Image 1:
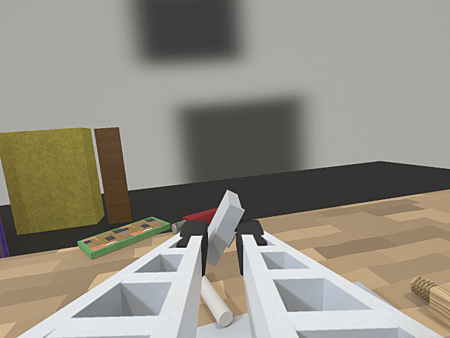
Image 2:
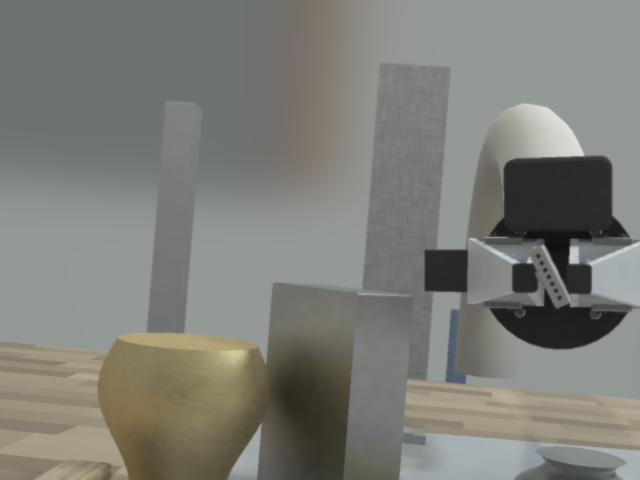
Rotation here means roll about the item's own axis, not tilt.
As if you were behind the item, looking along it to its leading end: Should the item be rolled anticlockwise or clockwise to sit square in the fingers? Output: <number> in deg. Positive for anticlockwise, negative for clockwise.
27.1
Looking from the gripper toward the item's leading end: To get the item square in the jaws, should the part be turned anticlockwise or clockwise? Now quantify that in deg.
anticlockwise, 27.1°
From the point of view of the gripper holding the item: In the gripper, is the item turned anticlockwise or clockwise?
clockwise
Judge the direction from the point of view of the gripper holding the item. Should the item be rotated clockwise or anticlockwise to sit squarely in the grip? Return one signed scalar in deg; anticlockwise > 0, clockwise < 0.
27.1
